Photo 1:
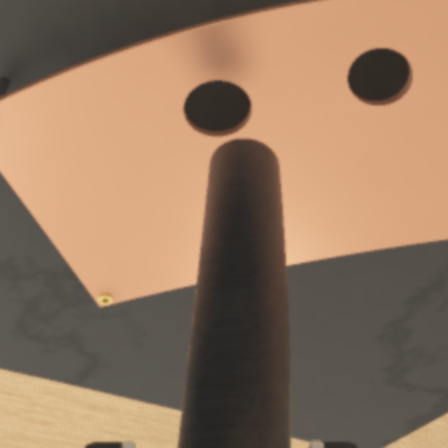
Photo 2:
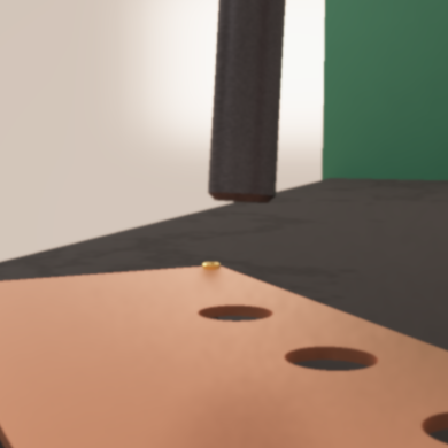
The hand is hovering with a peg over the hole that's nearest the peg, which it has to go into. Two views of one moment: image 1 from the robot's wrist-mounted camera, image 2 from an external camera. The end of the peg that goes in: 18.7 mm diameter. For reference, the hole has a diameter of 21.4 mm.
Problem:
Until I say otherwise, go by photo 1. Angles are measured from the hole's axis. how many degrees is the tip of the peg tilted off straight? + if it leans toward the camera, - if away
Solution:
-5°
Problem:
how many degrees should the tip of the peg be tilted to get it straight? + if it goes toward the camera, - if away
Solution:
+5°
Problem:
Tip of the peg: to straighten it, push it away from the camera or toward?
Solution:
Toward
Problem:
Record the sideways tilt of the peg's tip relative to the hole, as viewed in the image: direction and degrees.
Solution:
Right, 6°
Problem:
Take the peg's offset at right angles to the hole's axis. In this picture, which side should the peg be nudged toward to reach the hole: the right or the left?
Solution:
It should be nudged toward the left.
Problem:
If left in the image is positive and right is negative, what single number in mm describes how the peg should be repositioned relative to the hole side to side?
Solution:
+5 mm
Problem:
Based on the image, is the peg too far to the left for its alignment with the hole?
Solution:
No
